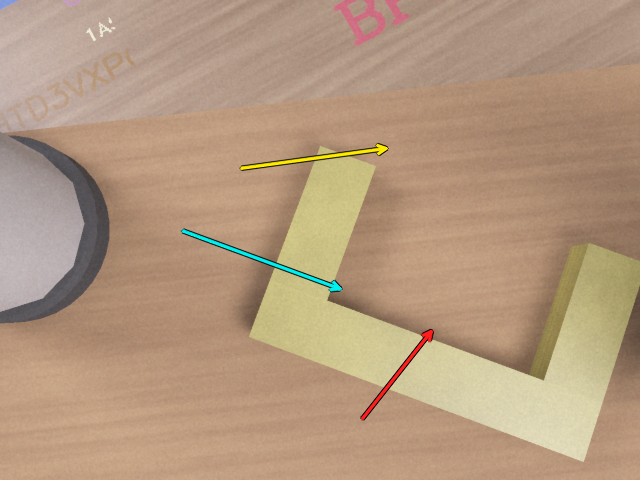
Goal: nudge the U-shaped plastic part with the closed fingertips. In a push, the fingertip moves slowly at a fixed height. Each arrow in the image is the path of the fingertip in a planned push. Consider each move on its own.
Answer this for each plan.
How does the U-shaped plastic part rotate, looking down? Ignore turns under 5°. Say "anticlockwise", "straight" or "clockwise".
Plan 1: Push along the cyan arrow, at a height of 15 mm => straight
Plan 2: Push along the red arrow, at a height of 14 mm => straight
